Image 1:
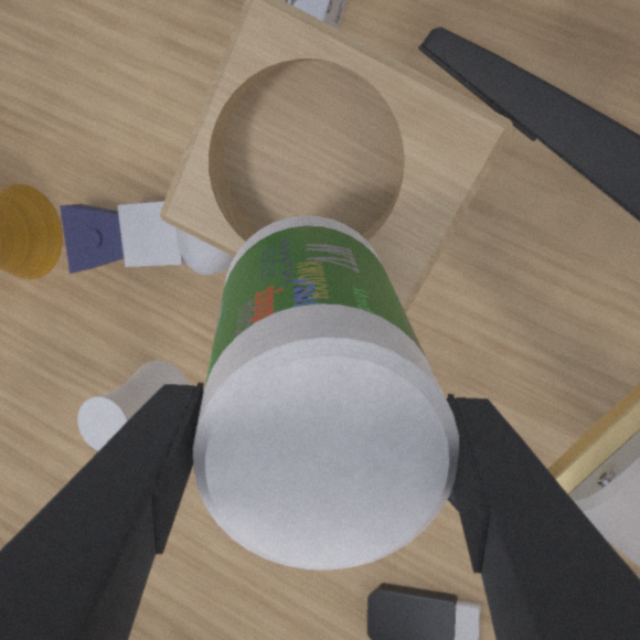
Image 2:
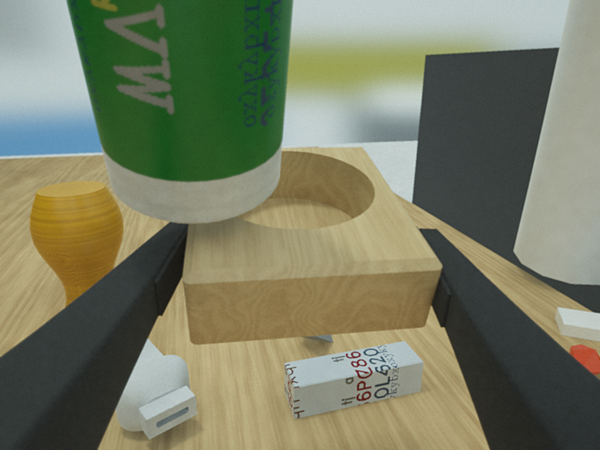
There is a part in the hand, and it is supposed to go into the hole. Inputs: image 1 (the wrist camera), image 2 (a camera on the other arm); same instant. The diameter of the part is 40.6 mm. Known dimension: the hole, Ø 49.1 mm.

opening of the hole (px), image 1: (304, 166)
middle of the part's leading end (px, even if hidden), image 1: (305, 295)
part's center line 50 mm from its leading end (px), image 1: (315, 375)
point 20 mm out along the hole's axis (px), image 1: (294, 175)
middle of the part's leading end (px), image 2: (198, 174)
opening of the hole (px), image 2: (292, 184)
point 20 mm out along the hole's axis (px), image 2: (296, 119)
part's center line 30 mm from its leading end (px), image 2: (189, 54)
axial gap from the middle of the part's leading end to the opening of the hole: 10.9 mm
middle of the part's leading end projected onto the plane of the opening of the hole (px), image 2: (201, 212)
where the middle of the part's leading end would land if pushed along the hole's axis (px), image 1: (310, 284)
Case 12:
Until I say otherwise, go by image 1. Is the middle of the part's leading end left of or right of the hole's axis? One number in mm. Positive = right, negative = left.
1.9
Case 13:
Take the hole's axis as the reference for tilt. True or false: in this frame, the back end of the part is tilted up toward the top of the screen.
False
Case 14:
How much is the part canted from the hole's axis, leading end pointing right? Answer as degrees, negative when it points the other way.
-9
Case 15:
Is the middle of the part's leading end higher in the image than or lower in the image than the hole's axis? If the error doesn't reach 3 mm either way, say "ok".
lower
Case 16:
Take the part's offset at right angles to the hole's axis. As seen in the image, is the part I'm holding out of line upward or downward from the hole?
downward
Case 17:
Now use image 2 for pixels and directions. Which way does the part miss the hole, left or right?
left
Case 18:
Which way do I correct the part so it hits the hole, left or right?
right
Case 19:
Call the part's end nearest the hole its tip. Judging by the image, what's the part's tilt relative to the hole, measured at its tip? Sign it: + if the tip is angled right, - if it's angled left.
-2°
